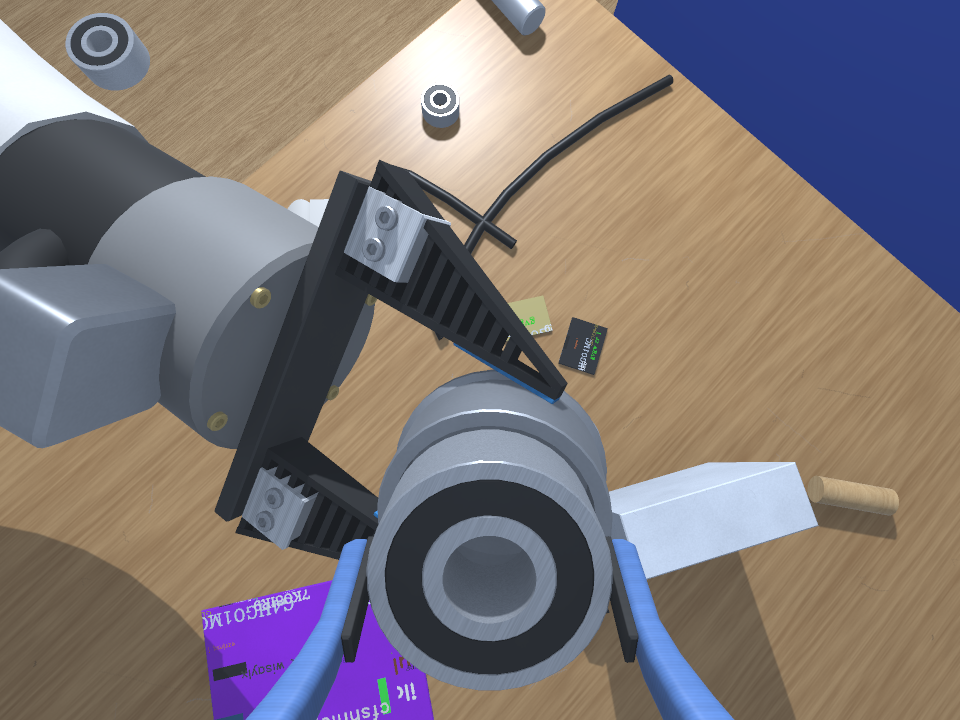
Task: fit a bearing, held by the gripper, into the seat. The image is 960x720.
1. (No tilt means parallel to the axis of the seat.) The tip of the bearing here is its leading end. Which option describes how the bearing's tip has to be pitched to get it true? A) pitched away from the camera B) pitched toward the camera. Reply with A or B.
B
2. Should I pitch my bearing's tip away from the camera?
No.
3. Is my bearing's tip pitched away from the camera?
Yes.
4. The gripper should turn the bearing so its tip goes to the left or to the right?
So the tip goes to the right.
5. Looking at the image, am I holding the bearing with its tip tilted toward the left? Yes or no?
Yes
